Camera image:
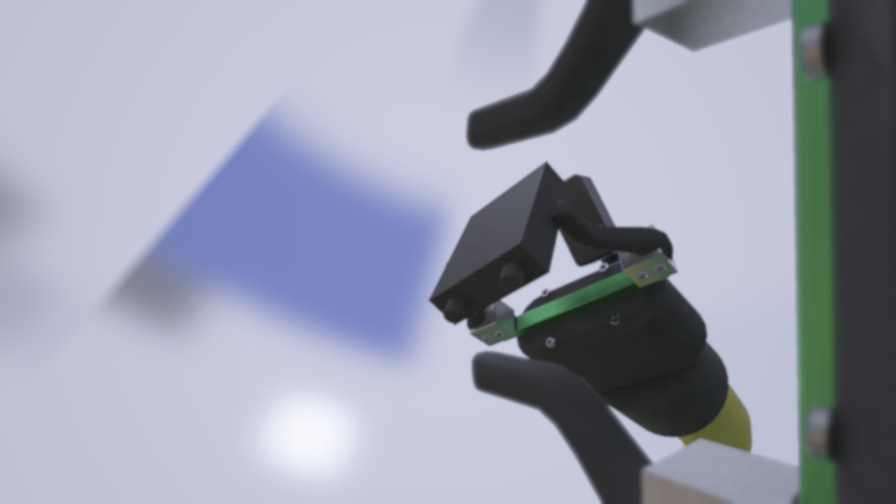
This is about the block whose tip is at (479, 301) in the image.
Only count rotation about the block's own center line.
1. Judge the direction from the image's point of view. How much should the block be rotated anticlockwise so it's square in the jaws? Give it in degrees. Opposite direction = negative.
-5.4
